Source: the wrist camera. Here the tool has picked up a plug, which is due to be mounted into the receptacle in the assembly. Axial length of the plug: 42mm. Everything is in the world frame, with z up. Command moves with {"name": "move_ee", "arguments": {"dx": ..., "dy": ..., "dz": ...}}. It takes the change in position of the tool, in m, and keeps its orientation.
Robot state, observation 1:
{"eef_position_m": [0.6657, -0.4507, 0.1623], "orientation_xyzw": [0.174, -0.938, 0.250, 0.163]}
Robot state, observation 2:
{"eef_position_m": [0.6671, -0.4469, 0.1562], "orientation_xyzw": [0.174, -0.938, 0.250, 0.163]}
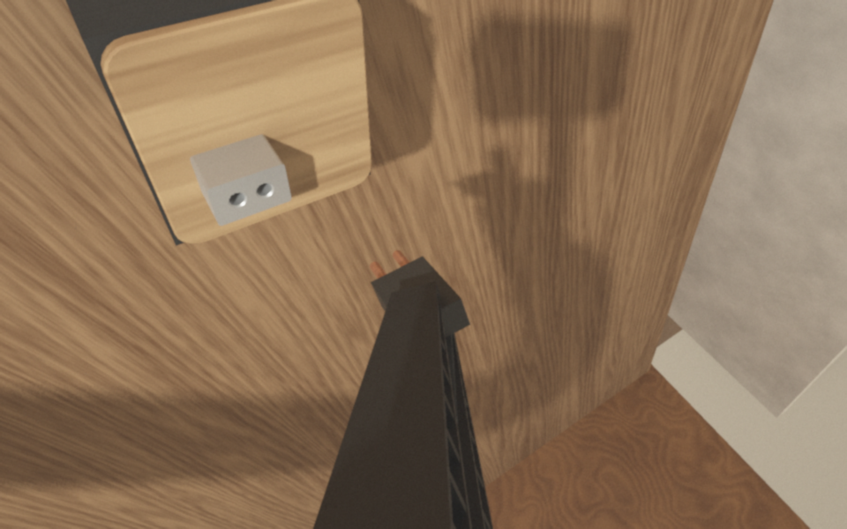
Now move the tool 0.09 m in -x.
{"name": "move_ee", "arguments": {"dx": -0.0900, "dy": 0.0000, "dz": 0.0000}}

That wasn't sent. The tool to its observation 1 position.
{"name": "move_ee", "arguments": {"dx": -0.0014, "dy": -0.0038, "dz": 0.0061}}
